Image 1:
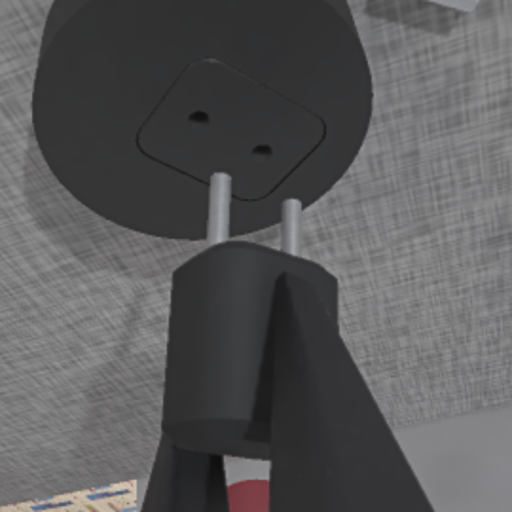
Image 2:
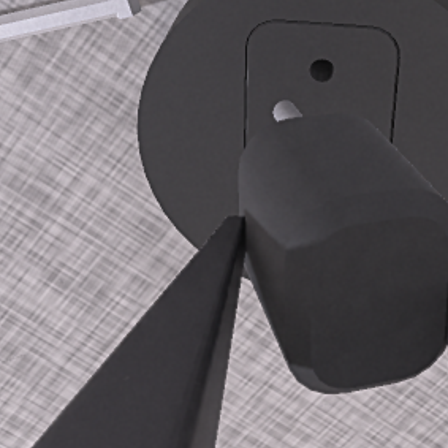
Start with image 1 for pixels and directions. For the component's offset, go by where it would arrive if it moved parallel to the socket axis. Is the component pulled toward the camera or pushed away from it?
pulled

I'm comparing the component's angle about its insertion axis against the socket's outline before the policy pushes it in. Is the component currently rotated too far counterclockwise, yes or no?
Yes.

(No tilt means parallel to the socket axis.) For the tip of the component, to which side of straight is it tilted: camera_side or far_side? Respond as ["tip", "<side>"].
["tip", "camera_side"]

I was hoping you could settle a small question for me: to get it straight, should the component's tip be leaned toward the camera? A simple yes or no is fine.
No

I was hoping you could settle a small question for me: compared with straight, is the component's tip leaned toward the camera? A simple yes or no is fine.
Yes

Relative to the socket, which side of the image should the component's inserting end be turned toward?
Left

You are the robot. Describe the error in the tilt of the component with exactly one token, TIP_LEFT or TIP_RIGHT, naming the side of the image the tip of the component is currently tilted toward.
TIP_RIGHT

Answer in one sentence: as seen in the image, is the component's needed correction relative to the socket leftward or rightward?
Its needed correction is leftward.

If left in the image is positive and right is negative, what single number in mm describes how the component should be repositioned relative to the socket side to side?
+4 mm

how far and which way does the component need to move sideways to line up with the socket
4 mm left
